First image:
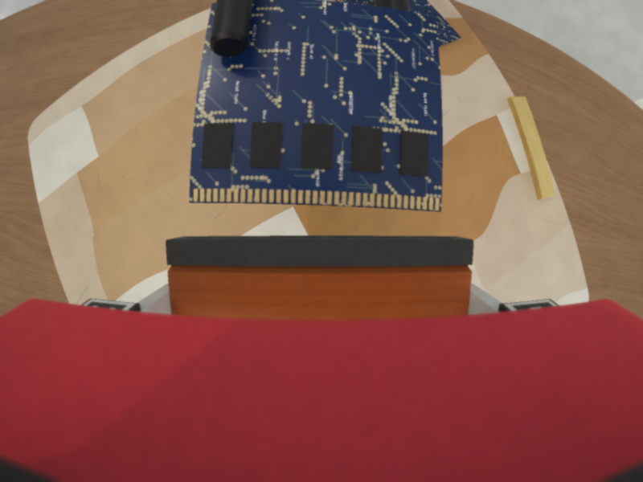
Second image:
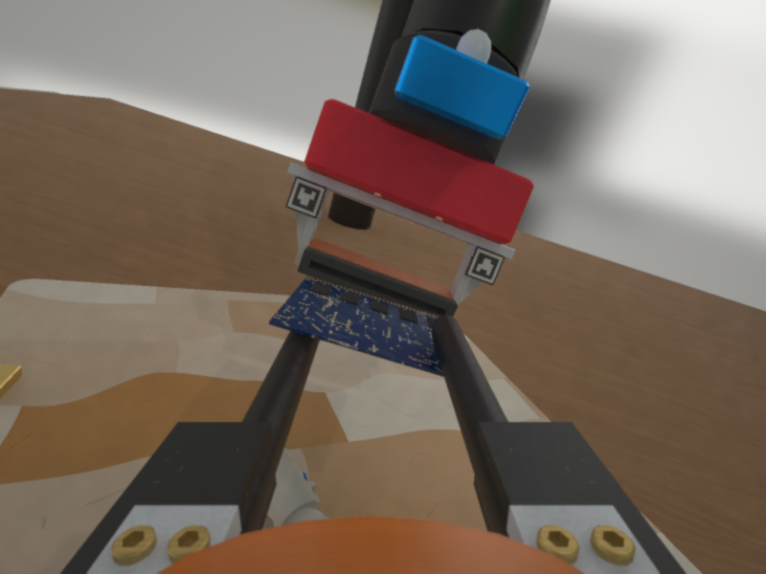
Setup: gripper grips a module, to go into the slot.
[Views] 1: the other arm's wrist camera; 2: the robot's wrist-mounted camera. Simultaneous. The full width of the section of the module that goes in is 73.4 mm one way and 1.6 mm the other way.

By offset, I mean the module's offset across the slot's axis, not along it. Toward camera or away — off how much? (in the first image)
3 mm away from the camera.
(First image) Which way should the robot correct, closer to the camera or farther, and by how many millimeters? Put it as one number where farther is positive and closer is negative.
-3 mm
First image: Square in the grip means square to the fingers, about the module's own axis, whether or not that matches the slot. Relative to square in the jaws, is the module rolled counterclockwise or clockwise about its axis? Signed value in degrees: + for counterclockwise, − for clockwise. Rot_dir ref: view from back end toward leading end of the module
-17
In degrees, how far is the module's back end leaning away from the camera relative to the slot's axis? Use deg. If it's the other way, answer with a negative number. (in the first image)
-1
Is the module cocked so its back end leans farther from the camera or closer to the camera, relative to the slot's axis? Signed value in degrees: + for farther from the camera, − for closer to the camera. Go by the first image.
-1
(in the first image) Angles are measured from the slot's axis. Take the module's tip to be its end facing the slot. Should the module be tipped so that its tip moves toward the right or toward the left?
Its tip should move toward the right.
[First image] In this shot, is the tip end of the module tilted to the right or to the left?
It's tilted to the left.
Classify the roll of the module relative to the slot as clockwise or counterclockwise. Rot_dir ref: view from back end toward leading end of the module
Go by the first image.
counterclockwise
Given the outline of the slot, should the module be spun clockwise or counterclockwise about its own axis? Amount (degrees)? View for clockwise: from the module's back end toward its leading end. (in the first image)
clockwise, 4°
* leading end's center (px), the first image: [317, 205]
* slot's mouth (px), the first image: [319, 237]
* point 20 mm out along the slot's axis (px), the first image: [319, 163]
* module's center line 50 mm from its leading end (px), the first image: [323, 43]
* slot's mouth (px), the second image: [378, 288]
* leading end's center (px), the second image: [377, 299]
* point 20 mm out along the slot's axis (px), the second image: [378, 300]
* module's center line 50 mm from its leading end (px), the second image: [374, 335]
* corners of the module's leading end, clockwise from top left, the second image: [310, 276], [445, 318], [444, 321], [309, 279]
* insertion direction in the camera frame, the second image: [0.00, -0.29, 0.96]
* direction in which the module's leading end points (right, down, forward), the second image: [0.03, -0.27, 0.96]
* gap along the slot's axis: 9 mm
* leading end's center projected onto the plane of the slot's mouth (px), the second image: [377, 294]
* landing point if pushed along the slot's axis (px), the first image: [317, 236]
